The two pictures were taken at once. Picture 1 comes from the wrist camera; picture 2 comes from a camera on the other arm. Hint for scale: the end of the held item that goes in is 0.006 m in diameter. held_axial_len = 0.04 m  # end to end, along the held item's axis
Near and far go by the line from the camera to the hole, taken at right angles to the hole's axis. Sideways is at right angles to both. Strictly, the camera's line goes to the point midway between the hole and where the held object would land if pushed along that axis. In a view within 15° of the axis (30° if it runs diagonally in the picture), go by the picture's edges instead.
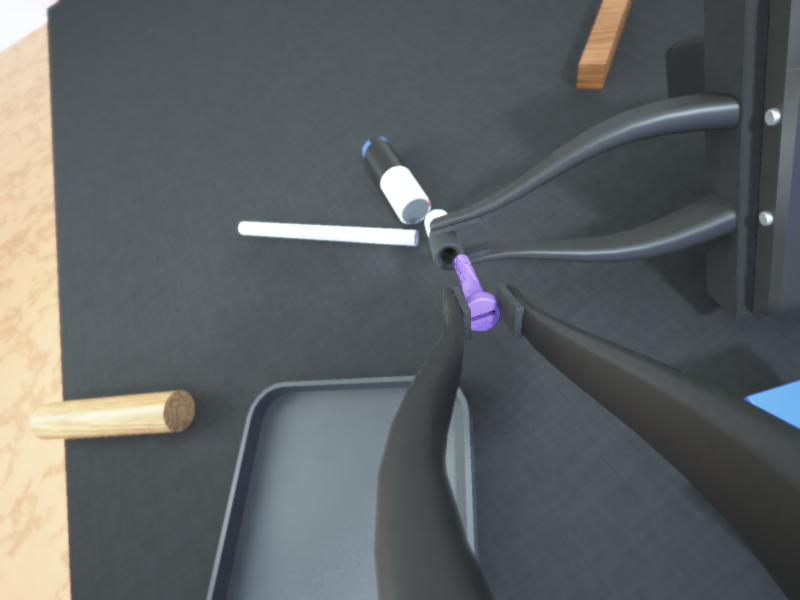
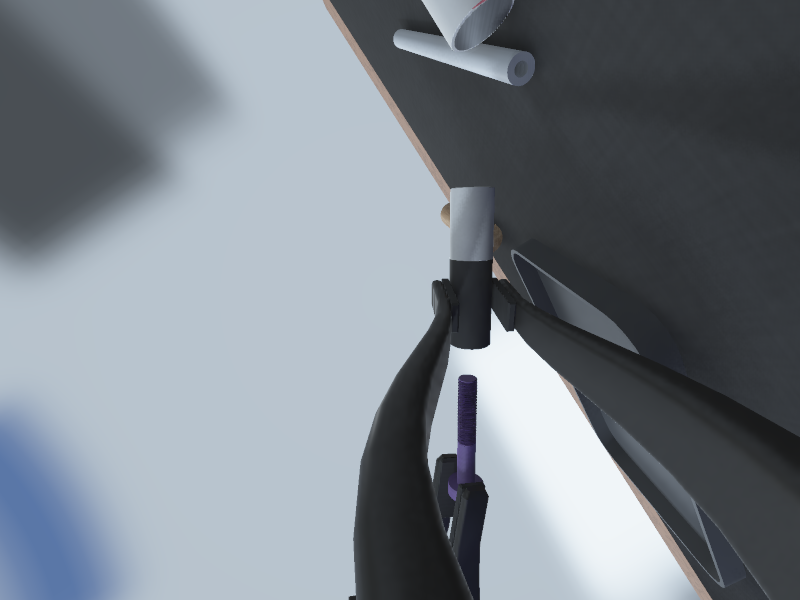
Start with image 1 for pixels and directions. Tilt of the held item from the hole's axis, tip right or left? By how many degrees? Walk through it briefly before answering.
Tip at [461, 261]
30 mm back along its center line: [475, 299]
If it were straight, that would be at [475, 299]
The difference has a component of 0.0 px left
At about 3.23 px/mm, that's 0.0 / 3.23 = 0.0 mm
Its rear end leans asin(0.0 / 30) = 0° that way
Answer: 0°

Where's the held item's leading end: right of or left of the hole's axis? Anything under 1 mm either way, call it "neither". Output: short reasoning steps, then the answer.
Tip at [461, 261], hole at [449, 257]
Gap along the axis ≈ 9.8 mm
Pushed straight in, it lands at [457, 251]
Its miss has a component of 9.4 px right
Scale that way ≈ 2.52 px/mm
Offset = 9.4 / 2.52 = 3.7 mm
Answer: Right

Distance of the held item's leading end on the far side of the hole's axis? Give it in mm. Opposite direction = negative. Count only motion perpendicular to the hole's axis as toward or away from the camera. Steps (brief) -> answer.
Image 1: tip at [461, 261], hole at [449, 257]
Image 2: tip at [467, 377], hole at [469, 343]
Let g be the gap along the axis, d the offset away from image 1's camera, and s the offset to the right in image 1
s ≈ 3.7 mm
In image 1 it looks 3.0 mm out along the axis: 0.4 g + 0.91 d - 0.03 s = 3.0
In image 2 it looks 10.5 mm out along the axis: 0.95 g - 0.05 d + 0.31 s = 10.5
Solving: g = 9.8 mm, d = -0.9 mm
Answer: -0.9
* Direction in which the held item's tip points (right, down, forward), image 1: [-0.01, -0.47, 0.88]
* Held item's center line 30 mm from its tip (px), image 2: [466, 465]
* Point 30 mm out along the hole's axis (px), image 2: [467, 431]
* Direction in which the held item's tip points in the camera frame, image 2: [-0.02, -0.98, -0.21]
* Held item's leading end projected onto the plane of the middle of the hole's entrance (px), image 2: [468, 347]

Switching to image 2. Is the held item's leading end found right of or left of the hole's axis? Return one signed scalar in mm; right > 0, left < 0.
-0.3

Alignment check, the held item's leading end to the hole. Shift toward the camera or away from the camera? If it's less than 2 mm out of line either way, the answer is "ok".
Away
